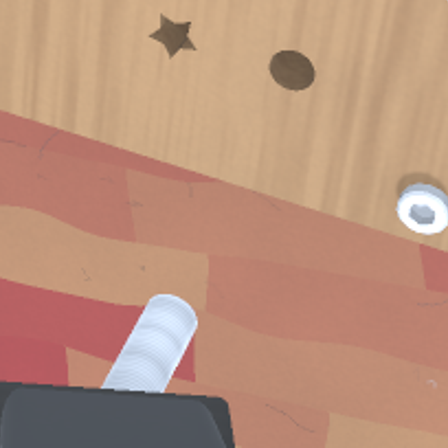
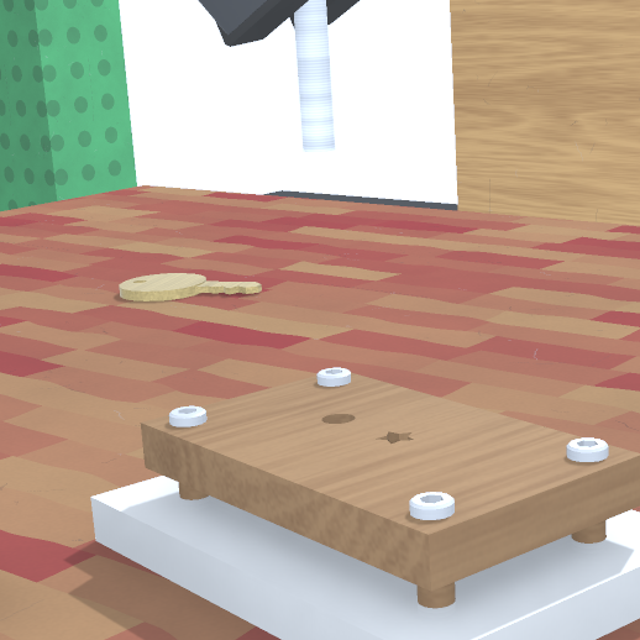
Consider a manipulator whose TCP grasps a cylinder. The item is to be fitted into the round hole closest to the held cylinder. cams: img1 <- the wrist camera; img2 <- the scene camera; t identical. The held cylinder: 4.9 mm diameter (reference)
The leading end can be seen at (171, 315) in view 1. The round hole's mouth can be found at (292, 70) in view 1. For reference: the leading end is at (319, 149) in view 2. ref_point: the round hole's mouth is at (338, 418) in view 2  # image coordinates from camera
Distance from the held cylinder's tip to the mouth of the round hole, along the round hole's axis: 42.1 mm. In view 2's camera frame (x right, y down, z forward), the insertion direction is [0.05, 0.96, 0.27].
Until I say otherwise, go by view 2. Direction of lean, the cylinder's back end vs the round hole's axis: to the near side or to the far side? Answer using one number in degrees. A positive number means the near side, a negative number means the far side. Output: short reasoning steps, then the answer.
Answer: If it were straight, the cylinder would be seen about 83° from end-on
It's seen about 83° from end-on
Its back end leans 83 - 83 = 0°
So: 0
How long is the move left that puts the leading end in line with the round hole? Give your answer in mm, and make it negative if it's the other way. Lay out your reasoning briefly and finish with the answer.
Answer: Leading end at (319, 149), round hole at (338, 418)
Gap along the axis ≈ 42.1 mm
Pushed straight in, it lands at (336, 417)
Its miss has a component of 1.4 px left
Scale that way ≈ 6.35 px/mm
Offset = 1.4 / 6.35 = 0.2 mm
So: -0.2
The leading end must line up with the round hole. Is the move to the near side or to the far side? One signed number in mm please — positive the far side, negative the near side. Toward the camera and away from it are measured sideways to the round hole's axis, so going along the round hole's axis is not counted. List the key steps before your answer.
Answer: View 2: leading end at (319, 149), round hole at (338, 418)
View 1: leading end at (171, 315), round hole at (292, 70)
Let g be the gap along the axis, d the offset away from view 2's camera, and s the offset to the right in view 2
s ≈ -0.2 mm
In view 2 it looks 40.5 mm out along the axis: 0.95 g + 0.3 d = 40.5
In view 1 it looks 0.9 mm across the axis (right is positive): 0.93 d - 0.37 s = 0.9
Solving: g = 42.4 mm, d = 0.9 mm
So: -0.9
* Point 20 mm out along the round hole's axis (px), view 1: (237, 171)
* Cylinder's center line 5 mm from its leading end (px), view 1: (152, 351)
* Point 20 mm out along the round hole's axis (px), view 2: (330, 294)
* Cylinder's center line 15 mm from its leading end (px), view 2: (312, 47)
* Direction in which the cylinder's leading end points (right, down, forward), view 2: [0.05, 0.96, 0.27]
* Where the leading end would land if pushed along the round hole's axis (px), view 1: (299, 75)
